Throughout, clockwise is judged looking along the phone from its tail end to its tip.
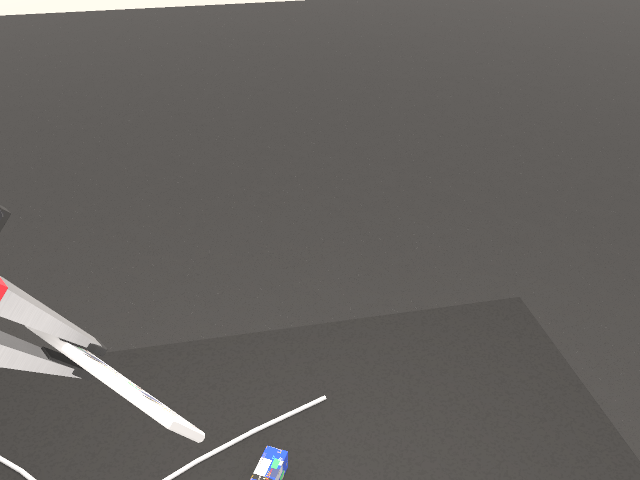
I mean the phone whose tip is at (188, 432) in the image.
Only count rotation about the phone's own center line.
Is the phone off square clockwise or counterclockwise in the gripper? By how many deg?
Counterclockwise, 10.5°
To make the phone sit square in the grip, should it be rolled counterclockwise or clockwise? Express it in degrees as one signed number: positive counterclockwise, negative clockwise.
-10.5
